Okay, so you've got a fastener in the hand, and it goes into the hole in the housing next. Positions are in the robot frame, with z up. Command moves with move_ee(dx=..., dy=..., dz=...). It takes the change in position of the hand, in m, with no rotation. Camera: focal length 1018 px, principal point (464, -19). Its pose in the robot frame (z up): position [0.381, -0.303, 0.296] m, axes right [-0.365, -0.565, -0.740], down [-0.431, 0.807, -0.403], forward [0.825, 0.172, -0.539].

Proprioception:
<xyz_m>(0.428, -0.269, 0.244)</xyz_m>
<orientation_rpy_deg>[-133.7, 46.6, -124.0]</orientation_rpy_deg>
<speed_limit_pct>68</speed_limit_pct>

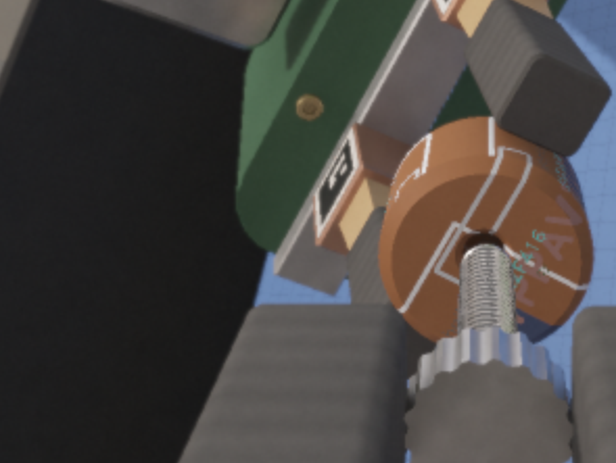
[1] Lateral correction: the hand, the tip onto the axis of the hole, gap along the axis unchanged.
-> move_ee(dx=-0.003, dy=0.011, dz=-0.006)

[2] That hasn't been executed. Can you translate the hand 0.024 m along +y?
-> move_ee(dx=0.000, dy=0.024, dz=0.000)
